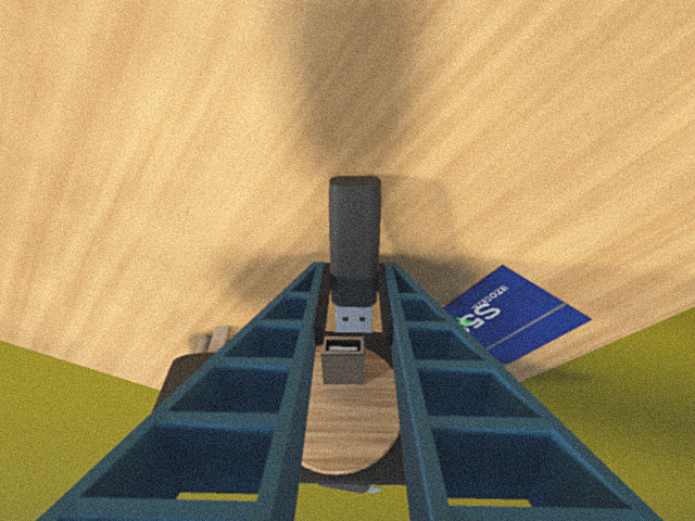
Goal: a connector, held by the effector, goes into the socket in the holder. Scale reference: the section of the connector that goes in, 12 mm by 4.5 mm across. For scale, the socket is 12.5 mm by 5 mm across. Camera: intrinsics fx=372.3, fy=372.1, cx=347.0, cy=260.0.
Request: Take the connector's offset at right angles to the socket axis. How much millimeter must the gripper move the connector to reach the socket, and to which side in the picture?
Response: 3.7 mm to the left
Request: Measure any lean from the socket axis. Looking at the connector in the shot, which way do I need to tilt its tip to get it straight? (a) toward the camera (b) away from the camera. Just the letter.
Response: b
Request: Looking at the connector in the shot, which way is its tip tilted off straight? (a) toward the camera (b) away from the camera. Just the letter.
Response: a
